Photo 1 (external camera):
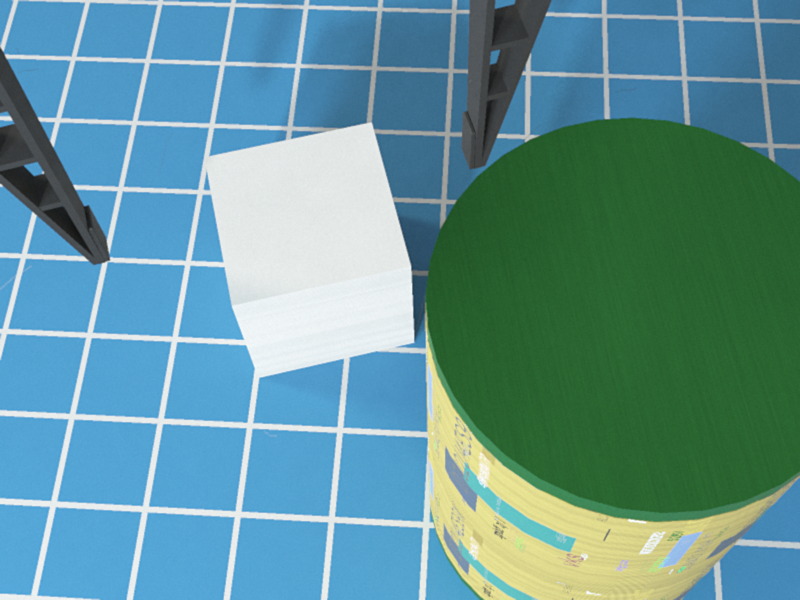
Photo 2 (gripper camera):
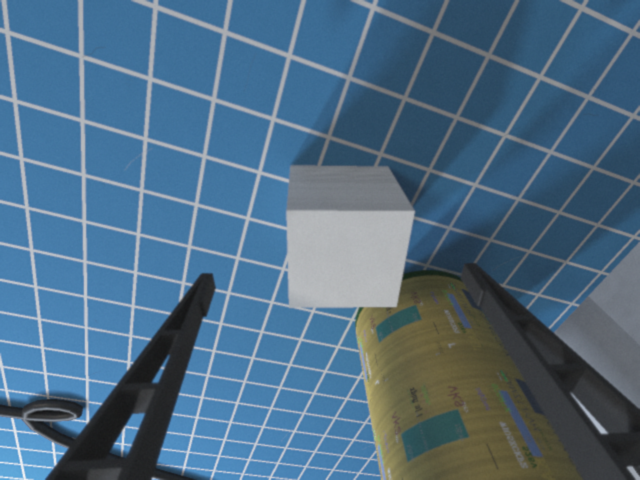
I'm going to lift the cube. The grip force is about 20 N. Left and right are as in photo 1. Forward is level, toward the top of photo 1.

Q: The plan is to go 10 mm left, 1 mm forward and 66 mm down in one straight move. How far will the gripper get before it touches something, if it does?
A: About 52 mm
